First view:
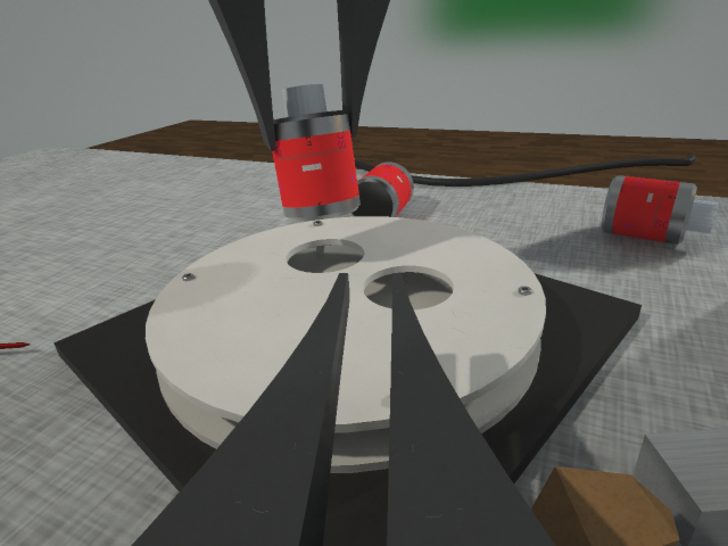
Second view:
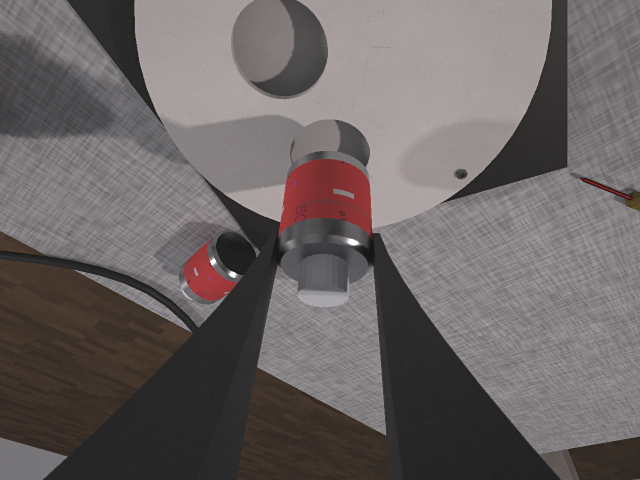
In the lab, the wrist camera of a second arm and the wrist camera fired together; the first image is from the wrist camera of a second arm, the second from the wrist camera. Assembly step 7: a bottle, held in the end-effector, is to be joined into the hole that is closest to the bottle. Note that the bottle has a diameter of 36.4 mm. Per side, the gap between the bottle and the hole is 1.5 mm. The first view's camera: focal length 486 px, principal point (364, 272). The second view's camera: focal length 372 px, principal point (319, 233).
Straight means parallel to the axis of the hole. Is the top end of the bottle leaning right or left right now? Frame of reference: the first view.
Left
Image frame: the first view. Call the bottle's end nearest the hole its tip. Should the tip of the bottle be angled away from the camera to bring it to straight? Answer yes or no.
yes
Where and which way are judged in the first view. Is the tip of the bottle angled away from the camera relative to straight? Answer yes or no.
no
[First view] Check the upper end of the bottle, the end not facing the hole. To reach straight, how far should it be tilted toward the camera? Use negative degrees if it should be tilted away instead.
11°
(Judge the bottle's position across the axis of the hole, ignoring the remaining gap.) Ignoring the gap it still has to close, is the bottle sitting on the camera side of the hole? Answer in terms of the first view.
Yes
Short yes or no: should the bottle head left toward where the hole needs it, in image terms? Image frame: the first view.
Yes
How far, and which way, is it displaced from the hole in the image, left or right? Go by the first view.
0.9 mm right
